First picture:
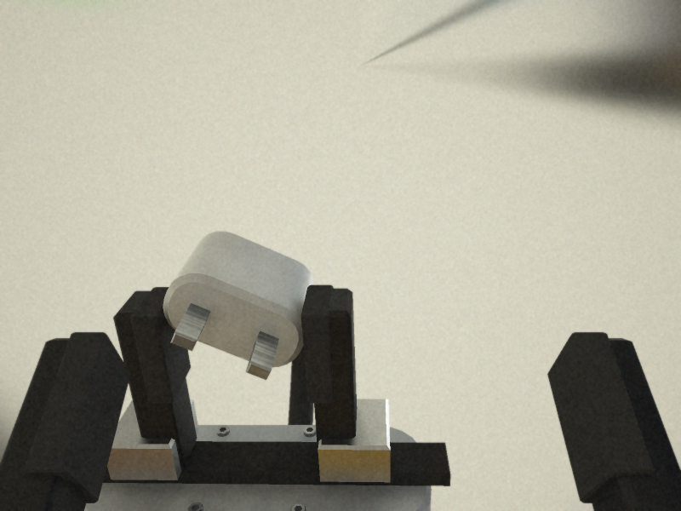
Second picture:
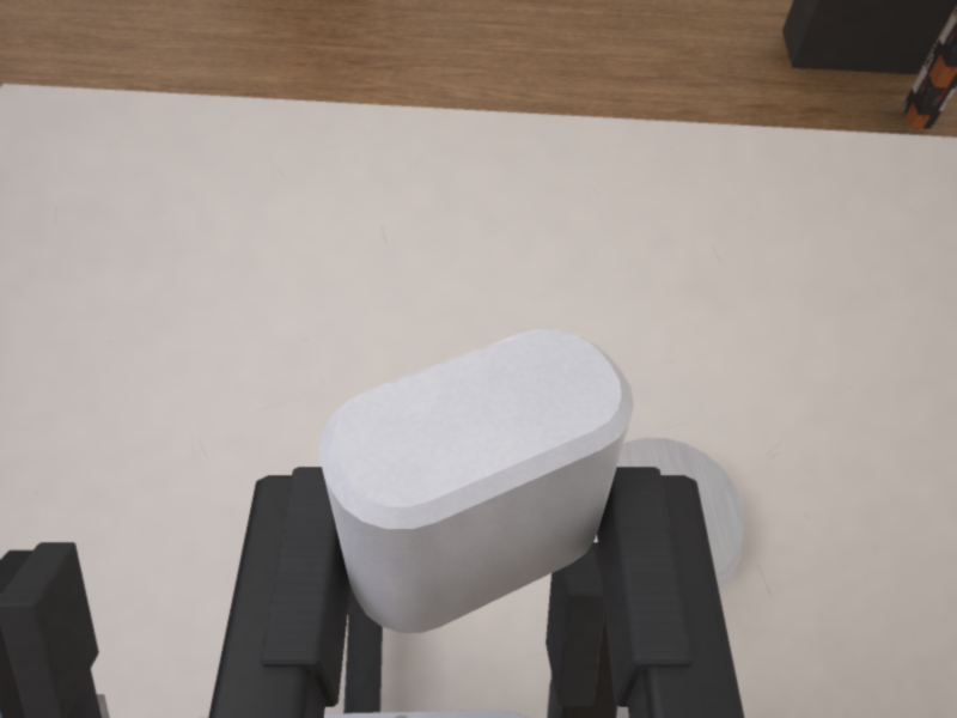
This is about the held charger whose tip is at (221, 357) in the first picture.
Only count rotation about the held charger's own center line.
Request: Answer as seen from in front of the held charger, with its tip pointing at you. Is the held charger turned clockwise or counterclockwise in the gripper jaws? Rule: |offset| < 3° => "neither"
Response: clockwise

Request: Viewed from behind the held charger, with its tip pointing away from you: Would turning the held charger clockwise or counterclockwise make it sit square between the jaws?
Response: clockwise
